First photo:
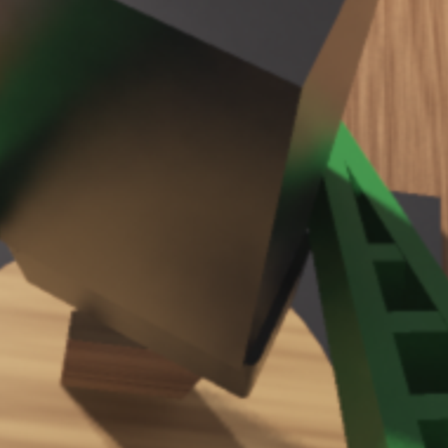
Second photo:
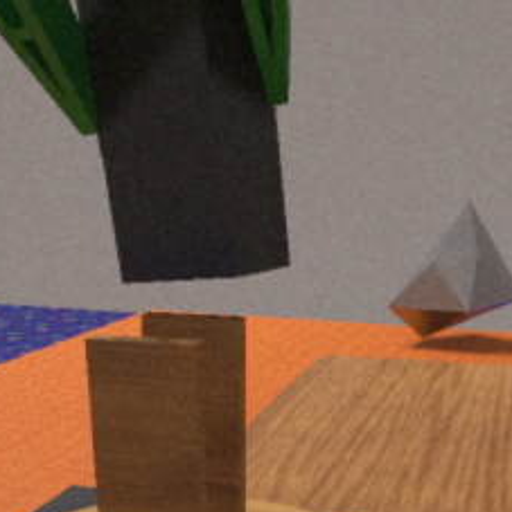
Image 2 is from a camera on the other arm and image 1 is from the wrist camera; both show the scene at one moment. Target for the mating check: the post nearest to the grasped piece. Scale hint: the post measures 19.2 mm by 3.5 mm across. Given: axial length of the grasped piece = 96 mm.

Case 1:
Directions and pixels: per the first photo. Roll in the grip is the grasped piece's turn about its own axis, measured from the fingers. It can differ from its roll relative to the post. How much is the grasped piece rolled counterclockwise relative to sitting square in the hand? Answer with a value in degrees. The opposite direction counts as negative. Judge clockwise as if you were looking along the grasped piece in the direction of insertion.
-28.2
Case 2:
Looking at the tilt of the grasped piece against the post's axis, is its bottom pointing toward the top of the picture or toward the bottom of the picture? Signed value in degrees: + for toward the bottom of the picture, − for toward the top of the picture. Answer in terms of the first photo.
1.7
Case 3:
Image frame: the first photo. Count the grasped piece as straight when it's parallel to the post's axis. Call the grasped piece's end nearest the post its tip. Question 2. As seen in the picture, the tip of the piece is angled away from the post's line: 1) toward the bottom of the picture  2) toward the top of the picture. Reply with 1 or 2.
1
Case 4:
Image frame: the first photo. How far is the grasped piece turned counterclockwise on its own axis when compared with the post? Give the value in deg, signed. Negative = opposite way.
-21.8
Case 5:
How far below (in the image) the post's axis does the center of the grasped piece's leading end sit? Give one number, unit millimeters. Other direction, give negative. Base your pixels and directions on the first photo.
-4.9
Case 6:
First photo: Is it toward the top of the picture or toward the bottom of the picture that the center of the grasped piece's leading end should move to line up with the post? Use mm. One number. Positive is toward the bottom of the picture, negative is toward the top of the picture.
4.9
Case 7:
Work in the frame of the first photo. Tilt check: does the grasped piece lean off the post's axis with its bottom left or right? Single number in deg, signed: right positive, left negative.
6.9
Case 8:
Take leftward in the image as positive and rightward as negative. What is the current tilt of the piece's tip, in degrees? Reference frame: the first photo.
-6.9°
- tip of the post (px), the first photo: (146,334)
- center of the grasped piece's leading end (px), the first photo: (160,282)
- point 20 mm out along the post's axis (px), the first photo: (162,303)
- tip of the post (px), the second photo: (192,315)
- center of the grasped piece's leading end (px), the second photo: (203,275)
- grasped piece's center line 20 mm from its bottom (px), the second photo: (189,158)
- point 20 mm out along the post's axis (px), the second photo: (189,199)
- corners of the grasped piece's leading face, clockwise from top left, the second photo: (119,284), (173,273), (293,265), (240,277)
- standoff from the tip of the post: 6.5 mm
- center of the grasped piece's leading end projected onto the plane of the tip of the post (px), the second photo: (204,311)
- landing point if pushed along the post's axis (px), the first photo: (155,293)
